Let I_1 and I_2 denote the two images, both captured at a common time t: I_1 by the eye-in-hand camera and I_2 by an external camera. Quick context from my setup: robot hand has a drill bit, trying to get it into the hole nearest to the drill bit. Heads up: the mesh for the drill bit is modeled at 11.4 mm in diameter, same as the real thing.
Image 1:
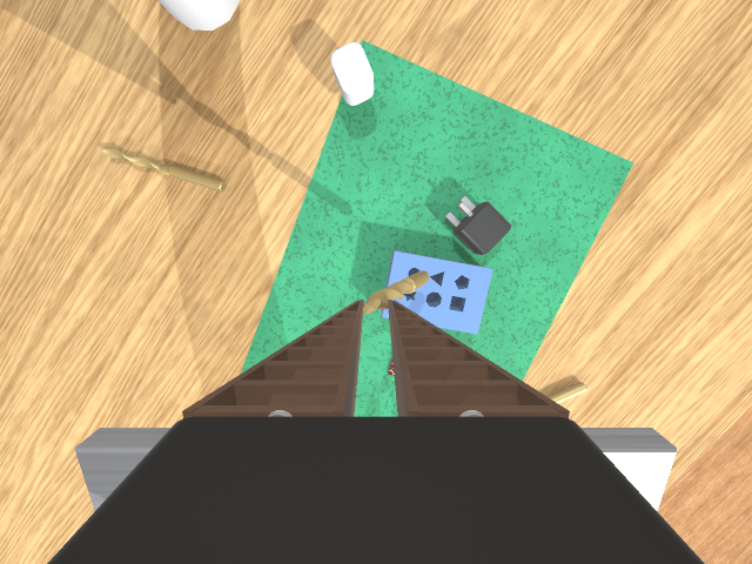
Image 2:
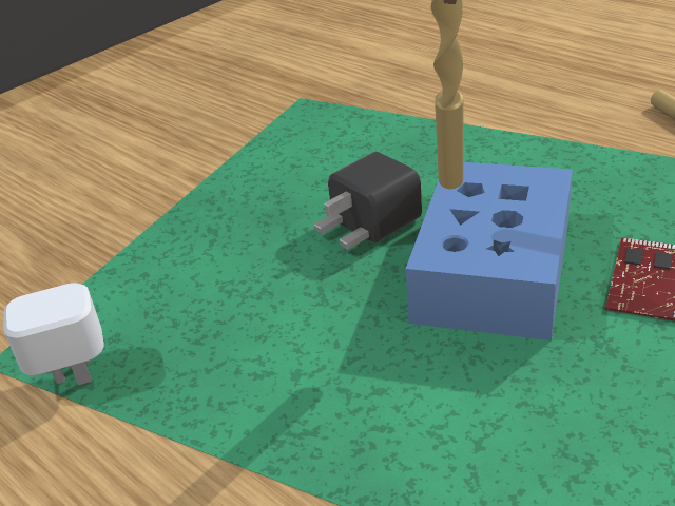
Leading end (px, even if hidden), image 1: (423, 277)
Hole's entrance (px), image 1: (414, 273)
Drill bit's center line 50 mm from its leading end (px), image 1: (408, 285)
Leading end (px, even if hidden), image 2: (451, 180)
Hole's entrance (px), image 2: (454, 243)
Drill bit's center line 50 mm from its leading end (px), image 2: (449, 105)
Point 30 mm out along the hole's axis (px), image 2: (453, 190)
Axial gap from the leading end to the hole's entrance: 33 mm
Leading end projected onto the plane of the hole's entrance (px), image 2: (452, 239)
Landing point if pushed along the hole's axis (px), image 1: (417, 272)

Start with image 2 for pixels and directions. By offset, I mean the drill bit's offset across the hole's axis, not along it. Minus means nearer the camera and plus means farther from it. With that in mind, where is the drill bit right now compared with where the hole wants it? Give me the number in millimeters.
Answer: +3 mm

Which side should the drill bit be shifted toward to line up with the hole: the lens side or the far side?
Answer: the lens side

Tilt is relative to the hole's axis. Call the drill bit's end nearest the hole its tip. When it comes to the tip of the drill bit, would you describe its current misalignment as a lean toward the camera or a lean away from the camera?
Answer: Away

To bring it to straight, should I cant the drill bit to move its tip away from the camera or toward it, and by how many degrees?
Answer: Tip toward the camera, 21°

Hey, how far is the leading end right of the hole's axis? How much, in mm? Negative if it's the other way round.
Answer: -1

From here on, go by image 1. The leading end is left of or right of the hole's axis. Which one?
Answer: Right

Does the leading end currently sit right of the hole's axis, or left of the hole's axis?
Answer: Right
